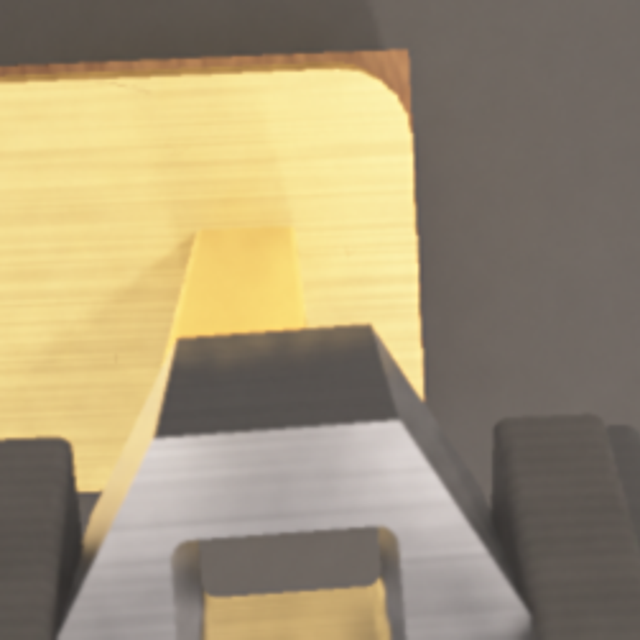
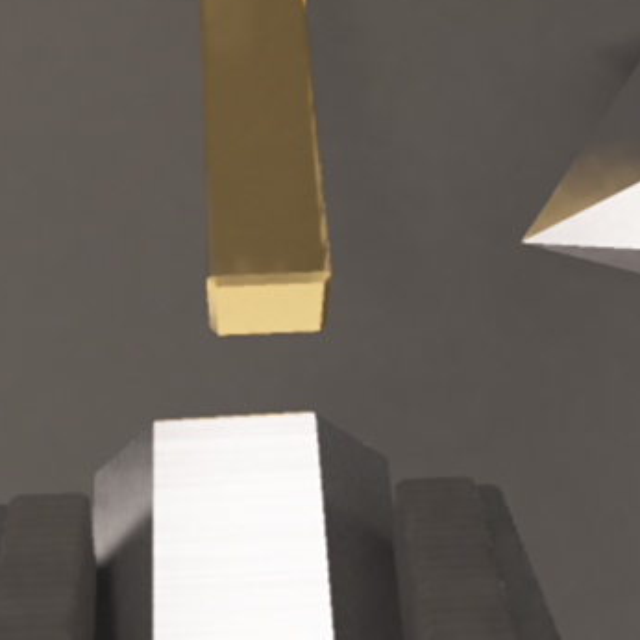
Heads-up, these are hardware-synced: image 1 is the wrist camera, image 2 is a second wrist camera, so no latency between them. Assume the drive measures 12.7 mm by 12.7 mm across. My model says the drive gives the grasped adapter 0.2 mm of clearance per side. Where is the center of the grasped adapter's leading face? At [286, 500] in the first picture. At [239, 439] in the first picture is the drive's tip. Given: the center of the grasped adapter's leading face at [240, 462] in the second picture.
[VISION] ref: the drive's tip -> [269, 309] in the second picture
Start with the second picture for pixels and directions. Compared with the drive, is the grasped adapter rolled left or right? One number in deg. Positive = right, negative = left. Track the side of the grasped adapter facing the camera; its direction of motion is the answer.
-2
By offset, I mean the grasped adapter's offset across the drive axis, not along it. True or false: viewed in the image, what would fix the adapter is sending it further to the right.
True
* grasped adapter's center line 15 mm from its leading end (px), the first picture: [289, 574]
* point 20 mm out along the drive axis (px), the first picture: [235, 518]
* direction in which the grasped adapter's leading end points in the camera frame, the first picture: [0.00, 0.06, 1.00]
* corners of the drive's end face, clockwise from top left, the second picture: [215, 287], [323, 282], [319, 330], [218, 334]
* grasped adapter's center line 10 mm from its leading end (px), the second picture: [245, 569]
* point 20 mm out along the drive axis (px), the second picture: [280, 501]
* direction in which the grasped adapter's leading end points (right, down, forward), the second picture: [-0.04, -0.80, 0.60]
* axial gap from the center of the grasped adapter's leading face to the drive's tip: 0.016 m
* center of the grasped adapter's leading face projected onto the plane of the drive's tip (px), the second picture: [234, 310]
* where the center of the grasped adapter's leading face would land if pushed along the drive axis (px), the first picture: [283, 438]
